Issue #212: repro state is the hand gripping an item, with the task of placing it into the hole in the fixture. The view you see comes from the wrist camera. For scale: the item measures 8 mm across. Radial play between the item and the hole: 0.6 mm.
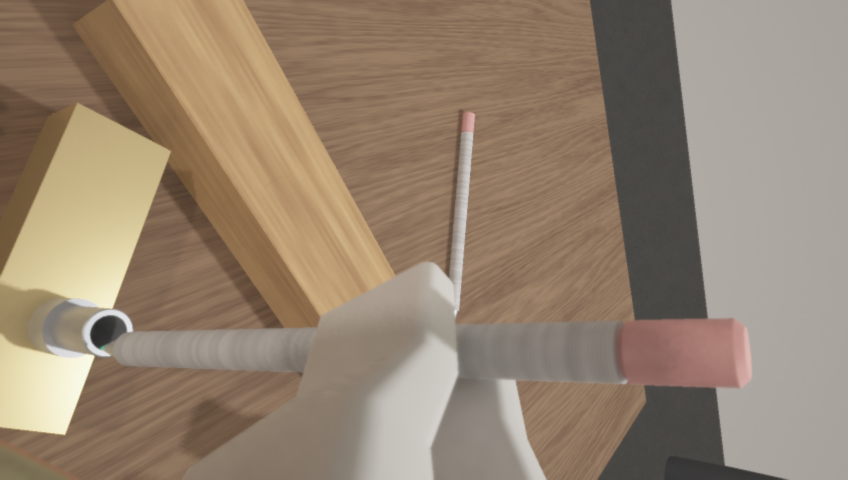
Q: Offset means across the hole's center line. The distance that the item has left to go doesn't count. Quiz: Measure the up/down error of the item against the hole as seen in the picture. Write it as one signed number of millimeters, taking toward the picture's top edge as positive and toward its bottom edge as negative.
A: -4.0 mm
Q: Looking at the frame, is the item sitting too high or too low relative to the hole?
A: Too low
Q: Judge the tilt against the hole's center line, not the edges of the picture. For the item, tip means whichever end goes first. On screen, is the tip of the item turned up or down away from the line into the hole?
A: down
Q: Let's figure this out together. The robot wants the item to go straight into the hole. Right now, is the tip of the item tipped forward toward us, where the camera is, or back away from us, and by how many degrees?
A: Forward toward us, 4 degrees.
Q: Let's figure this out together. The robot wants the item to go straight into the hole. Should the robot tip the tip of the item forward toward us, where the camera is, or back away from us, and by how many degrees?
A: Back away from us, 4 degrees.
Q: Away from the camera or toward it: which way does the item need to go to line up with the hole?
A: away
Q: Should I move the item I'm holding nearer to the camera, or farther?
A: I should move it farther.
